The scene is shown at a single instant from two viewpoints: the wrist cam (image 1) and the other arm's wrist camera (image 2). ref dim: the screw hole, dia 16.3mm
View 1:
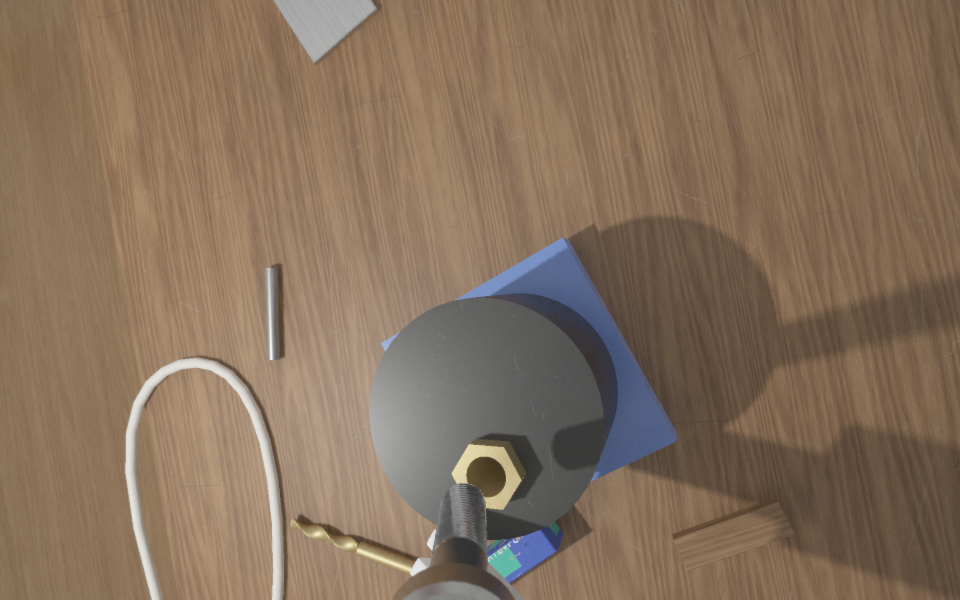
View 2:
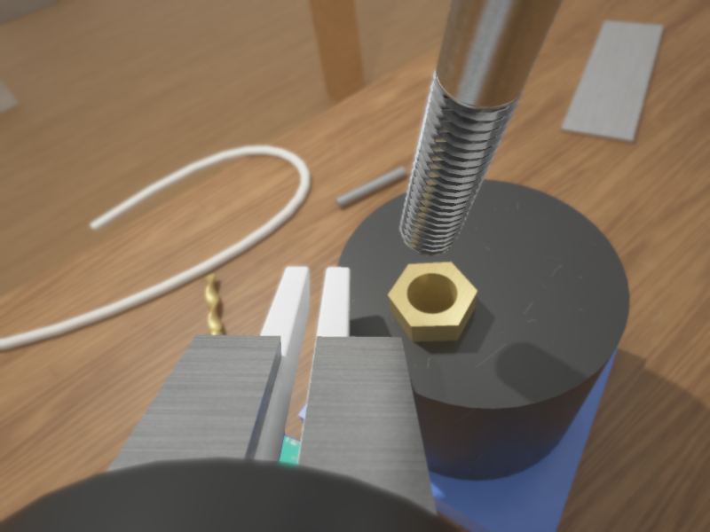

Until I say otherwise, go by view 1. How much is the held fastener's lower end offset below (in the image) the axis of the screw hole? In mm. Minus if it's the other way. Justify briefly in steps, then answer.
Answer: Tip at [463, 504], screw hole at [485, 476]
Gap along the axis ≈ 29.7 mm
Pushed straight in, it lands at [486, 479]
Its miss has a component of 2.6 px toward the bottom of the picture
Scale that way ≈ 2.52 px/mm
Offset = 2.6 / 2.52 = 1.0 mm
=> 1.0
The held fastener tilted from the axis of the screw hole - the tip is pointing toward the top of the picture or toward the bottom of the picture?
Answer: down
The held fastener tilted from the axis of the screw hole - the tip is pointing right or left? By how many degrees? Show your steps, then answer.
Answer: Tip at [463, 504]
50 mm back along its center line: [459, 560]
If it were straight, that would be at [410, 563]
The difference has a component of 46.7 px right
At about 3.45 px/mm, that's 46.7 / 3.45 = 13.5 mm
Its tail end leans asin(13.5 / 50) = 16° that way, so its tip points left
=> left, 16 degrees
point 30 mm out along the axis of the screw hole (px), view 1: [463, 501]
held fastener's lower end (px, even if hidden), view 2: [428, 231]
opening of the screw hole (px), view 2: [432, 292]
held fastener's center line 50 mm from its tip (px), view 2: [475, 90]
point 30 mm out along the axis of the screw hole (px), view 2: [431, 229]
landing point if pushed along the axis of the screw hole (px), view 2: [429, 294]
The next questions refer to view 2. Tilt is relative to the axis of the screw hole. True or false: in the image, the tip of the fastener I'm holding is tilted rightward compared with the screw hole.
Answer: False
